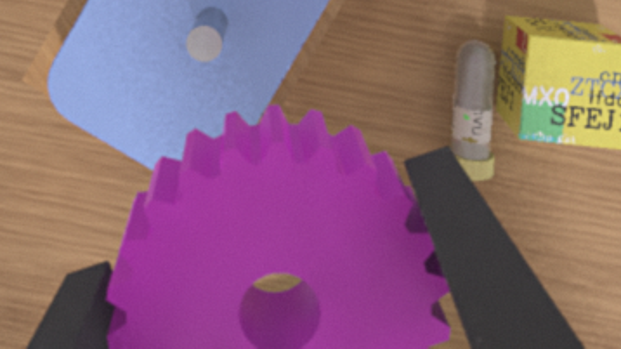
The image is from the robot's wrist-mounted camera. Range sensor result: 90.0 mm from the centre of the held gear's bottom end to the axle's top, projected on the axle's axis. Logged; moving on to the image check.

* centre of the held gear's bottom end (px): (274, 256)
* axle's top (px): (204, 43)
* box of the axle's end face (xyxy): [186, 26, 221, 61]
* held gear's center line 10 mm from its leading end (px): (278, 304)
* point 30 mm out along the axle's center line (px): (189, 84)
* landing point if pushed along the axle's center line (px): (277, 51)

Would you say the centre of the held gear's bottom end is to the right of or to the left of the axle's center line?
right

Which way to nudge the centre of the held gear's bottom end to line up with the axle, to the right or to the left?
left

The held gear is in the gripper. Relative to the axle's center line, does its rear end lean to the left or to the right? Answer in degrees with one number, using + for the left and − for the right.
-3

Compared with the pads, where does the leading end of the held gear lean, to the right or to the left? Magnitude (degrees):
left, 3°
